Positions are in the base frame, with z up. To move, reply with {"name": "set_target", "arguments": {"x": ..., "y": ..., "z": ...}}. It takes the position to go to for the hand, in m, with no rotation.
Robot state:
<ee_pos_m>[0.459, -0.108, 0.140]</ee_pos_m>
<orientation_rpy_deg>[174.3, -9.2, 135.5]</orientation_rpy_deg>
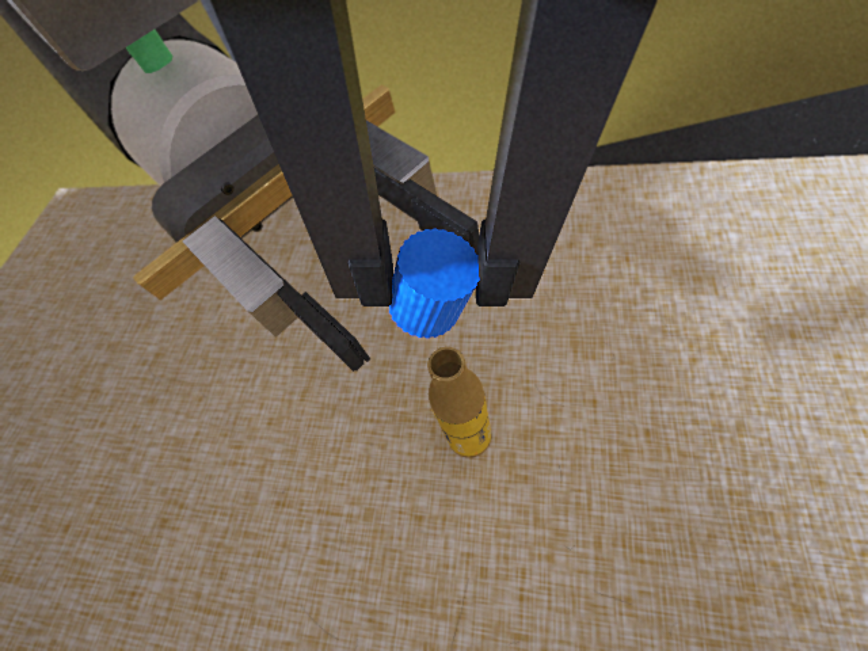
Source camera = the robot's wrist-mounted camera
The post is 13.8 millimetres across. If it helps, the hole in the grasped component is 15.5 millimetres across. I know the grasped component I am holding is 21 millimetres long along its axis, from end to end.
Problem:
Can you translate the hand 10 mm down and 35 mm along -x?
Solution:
{"name": "set_target", "arguments": {"x": 0.424, "y": -0.108, "z": 0.130}}
